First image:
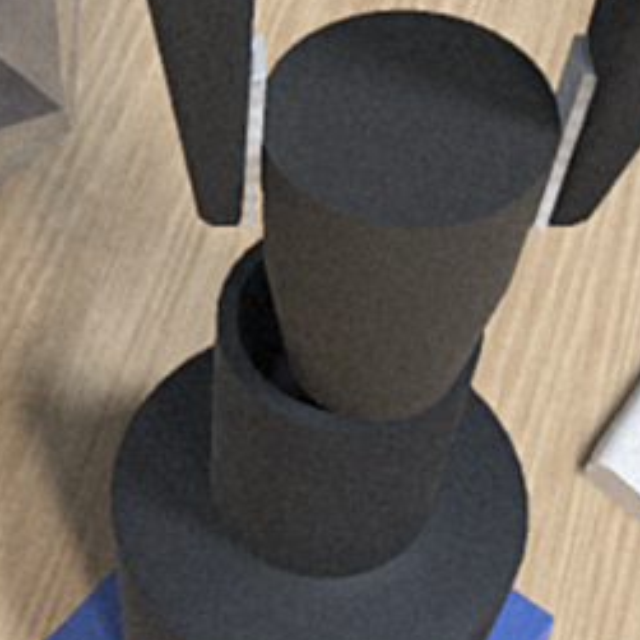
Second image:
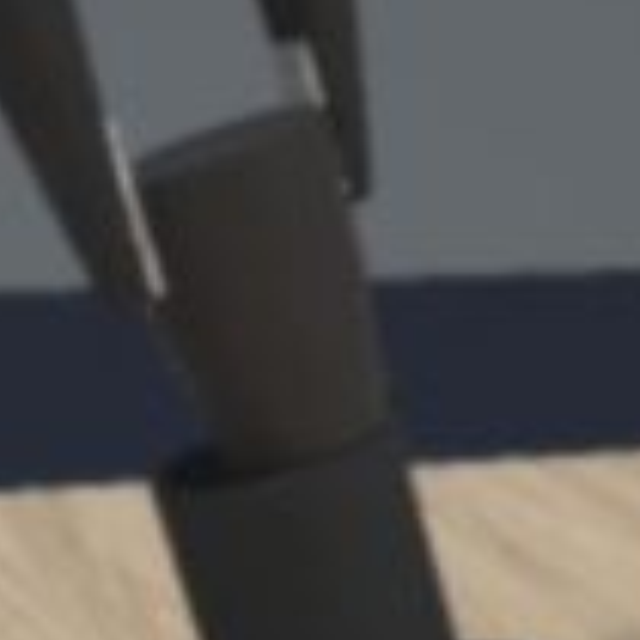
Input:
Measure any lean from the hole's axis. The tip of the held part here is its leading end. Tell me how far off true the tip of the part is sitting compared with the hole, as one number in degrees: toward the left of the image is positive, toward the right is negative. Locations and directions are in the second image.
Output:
-2°
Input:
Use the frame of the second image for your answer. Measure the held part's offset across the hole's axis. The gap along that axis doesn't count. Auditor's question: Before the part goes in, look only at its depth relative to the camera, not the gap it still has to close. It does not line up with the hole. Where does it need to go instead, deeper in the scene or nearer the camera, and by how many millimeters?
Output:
Deeper in the scene, 2.6 mm
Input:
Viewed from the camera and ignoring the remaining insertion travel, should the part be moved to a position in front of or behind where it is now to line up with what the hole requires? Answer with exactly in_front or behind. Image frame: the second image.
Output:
behind
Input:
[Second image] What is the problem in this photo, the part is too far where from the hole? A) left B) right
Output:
B
